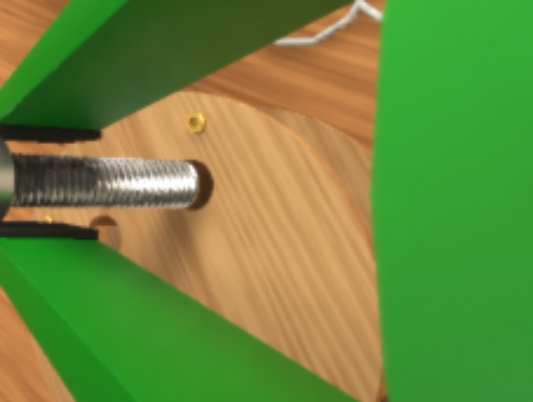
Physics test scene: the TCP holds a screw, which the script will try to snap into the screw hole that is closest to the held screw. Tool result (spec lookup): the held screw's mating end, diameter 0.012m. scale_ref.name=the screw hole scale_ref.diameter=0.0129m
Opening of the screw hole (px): [190, 185]
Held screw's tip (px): [182, 184]
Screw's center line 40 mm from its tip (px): [43, 181]
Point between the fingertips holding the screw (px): [15, 181]
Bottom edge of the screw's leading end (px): [182, 208]
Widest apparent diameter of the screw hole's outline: 52 px
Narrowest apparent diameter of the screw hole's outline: 44 px
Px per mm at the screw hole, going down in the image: 4.0
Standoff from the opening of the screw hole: 3 mm
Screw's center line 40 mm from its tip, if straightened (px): [70, 178]
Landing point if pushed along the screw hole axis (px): [189, 185]
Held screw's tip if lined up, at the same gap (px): [184, 184]
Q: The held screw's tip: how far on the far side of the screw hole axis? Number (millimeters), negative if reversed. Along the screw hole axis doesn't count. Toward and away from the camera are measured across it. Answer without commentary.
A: 0
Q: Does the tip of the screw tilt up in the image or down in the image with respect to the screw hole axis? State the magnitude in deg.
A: Up, 1.5 deg
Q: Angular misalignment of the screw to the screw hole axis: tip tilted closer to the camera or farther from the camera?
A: Closer
